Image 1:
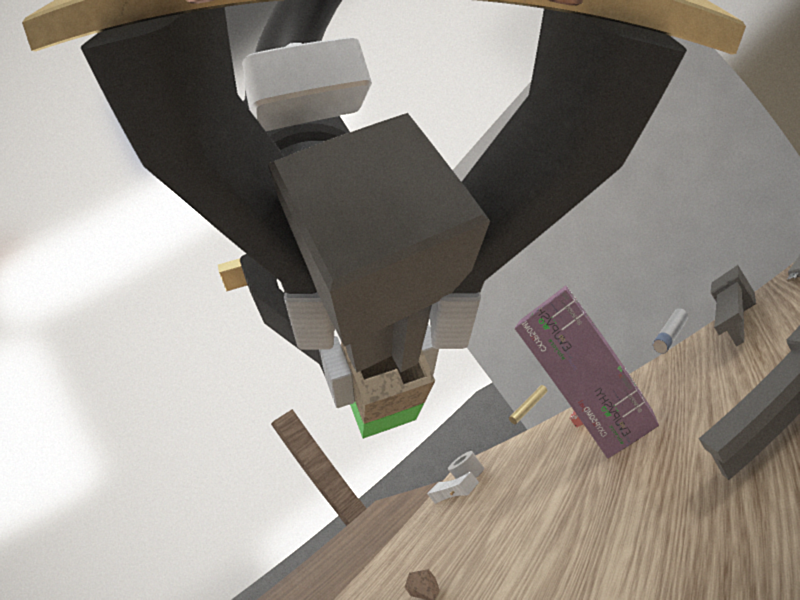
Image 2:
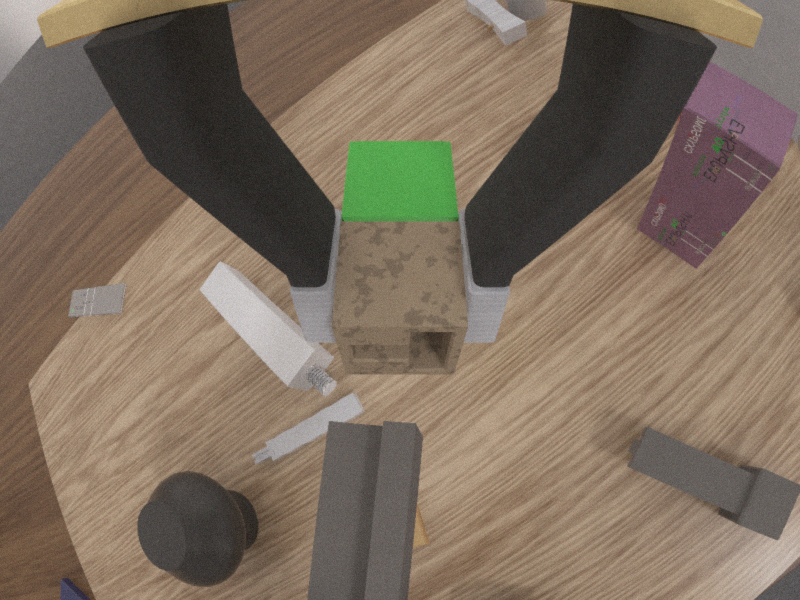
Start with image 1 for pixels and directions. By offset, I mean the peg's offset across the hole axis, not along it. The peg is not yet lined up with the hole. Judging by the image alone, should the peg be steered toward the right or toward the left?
Toward the right

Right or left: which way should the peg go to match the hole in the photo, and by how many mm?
Right, 3.4 mm

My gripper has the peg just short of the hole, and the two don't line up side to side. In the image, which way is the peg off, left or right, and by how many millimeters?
Left, 3.4 mm

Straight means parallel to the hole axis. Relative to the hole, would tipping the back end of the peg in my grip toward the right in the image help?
Yes

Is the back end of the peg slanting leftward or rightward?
It slants leftward.

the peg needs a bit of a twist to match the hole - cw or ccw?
cw

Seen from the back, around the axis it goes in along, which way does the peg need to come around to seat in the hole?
Clockwise

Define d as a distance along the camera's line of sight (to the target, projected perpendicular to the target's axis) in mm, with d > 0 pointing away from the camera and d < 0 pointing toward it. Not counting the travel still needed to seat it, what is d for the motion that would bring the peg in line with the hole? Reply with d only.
4.4

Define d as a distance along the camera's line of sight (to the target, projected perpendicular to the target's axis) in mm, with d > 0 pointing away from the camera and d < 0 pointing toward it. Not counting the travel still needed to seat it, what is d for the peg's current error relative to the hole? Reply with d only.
-4.4

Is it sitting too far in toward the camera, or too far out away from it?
Too far in toward the camera

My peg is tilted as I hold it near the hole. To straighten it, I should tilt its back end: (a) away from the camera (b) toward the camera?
a
